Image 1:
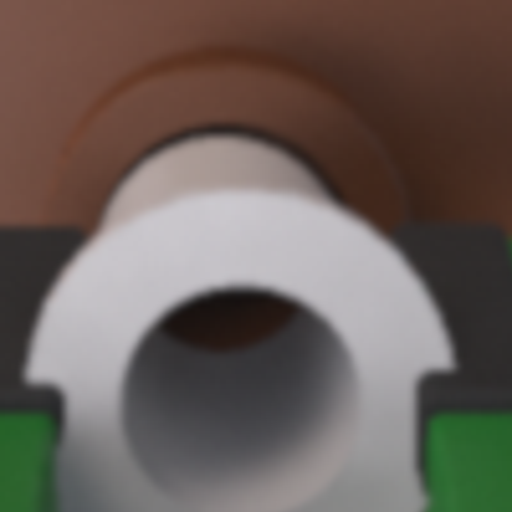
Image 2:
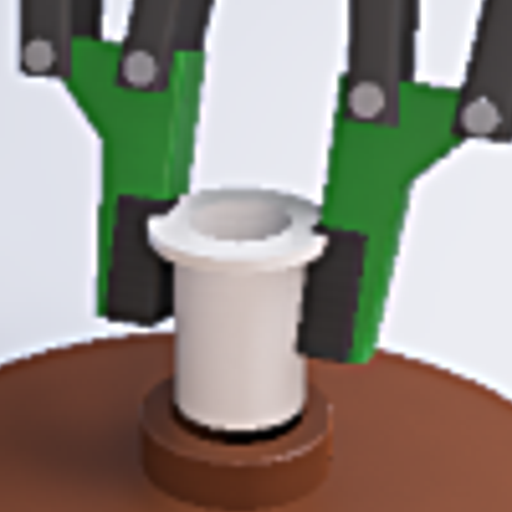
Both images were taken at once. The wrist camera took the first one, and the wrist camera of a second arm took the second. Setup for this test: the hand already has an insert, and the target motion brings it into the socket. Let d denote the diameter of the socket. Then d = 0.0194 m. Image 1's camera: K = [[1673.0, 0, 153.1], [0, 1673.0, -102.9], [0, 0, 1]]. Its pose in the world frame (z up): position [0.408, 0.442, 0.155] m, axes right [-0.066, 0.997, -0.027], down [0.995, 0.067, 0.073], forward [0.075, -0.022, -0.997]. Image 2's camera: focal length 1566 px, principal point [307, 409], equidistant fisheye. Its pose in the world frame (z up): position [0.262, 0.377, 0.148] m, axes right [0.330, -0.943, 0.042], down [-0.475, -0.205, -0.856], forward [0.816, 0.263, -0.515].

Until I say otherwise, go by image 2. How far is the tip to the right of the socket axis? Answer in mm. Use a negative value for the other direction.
0.5

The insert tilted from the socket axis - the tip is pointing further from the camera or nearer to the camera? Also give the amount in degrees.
0.9 deg nearer

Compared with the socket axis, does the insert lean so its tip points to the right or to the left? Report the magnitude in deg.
1.4 deg right
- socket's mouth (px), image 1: [226, 249]
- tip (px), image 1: [220, 260]
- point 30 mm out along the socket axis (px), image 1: [234, 397]
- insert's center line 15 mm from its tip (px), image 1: [230, 328]
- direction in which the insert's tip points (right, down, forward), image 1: [0.00, -0.08, 1.00]
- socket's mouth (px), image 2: [237, 409]
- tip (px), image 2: [240, 397]
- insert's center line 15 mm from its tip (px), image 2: [240, 303]
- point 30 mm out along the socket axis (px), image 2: [241, 220]
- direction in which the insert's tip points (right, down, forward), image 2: [-0.02, 0.86, 0.50]
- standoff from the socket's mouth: 2.0 mm
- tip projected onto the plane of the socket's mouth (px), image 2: [240, 409]
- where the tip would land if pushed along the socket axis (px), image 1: [220, 252]

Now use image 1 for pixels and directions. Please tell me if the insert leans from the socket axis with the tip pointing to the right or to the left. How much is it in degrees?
1.6 deg left

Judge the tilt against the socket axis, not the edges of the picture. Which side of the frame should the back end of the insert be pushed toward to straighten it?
Left
